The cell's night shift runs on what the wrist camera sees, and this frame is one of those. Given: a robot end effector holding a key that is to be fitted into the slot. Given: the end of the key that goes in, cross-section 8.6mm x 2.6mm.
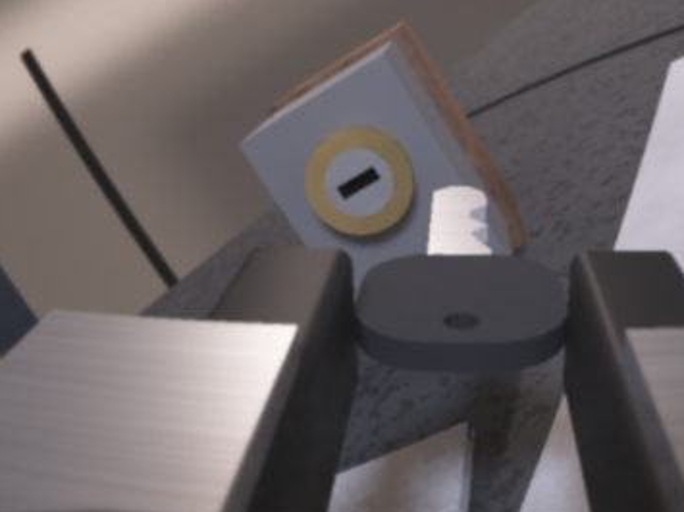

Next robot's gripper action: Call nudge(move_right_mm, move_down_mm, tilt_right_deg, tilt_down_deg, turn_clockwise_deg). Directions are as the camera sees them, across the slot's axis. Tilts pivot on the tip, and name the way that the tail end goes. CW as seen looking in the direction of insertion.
nudge(-20.7, 6.1, 1, -2, -31)
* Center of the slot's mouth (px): [358, 183]
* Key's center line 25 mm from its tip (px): [460, 249]
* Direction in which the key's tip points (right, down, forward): [0.00, -0.25, 0.97]
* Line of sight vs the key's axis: 18°
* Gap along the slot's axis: 29.1 mm
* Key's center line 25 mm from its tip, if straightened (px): [463, 244]
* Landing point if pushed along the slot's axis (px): [457, 154]
